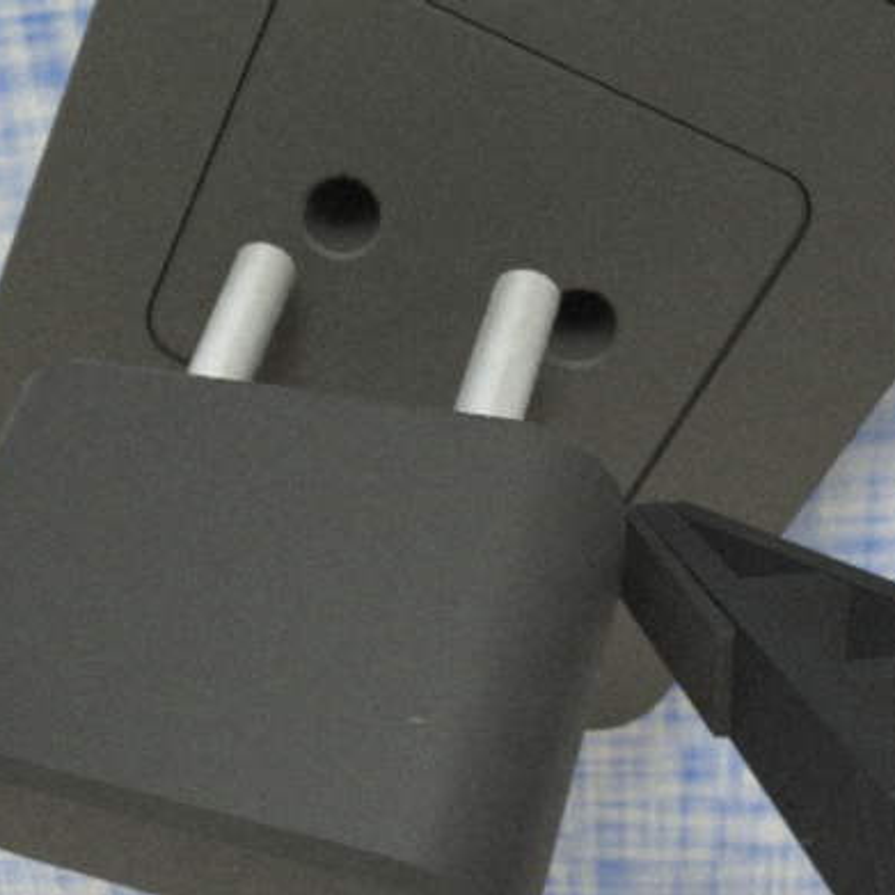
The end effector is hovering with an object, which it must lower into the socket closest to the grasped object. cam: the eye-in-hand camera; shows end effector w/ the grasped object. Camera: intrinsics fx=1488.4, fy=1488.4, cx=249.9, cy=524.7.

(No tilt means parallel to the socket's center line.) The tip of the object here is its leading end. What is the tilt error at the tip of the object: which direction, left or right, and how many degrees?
Right, 7.3°
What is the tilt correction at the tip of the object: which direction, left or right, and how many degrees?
Left, 7.3°
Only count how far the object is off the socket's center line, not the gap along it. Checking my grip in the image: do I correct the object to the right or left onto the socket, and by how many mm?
Right, 4.5 mm
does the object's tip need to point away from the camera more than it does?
yes
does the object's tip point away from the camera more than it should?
no
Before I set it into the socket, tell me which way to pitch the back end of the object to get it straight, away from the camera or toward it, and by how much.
Toward the camera by 33.8°
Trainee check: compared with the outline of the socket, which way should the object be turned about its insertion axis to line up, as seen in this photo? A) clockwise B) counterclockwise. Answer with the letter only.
A
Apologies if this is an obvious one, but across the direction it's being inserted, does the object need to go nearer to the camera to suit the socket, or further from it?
further
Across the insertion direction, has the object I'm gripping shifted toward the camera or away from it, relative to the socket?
It has shifted toward the camera.
